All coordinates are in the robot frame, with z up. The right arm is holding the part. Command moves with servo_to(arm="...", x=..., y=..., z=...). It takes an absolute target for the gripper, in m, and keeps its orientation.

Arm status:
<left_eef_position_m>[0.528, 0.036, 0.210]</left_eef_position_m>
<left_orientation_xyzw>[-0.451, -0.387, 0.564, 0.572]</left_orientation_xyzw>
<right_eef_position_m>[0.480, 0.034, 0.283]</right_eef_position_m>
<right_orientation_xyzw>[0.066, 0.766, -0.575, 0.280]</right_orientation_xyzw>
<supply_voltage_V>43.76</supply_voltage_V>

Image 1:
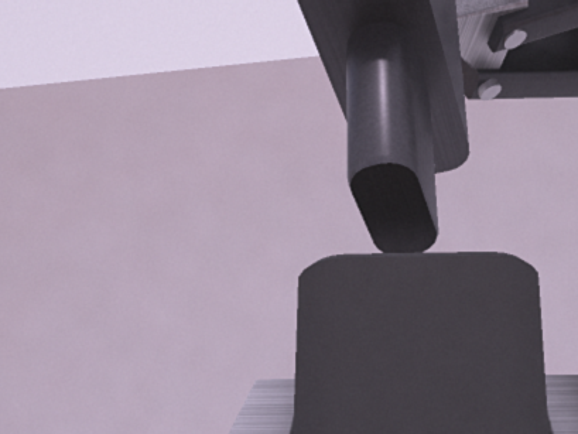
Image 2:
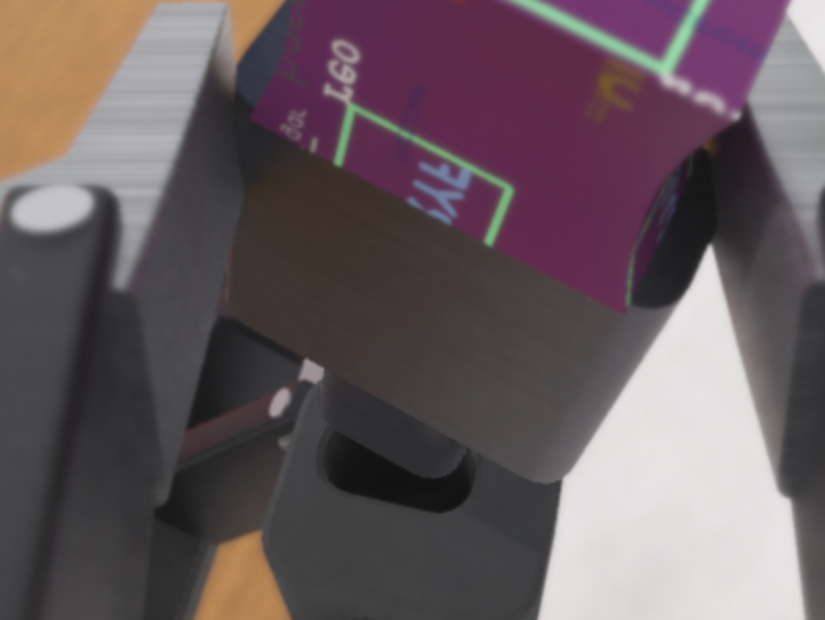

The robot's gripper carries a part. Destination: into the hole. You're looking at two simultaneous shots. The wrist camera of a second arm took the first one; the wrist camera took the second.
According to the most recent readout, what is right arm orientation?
[0.066, 0.766, -0.575, 0.280]

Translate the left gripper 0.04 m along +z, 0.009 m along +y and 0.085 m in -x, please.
servo_to(arm="left", x=0.443, y=0.045, z=0.250)
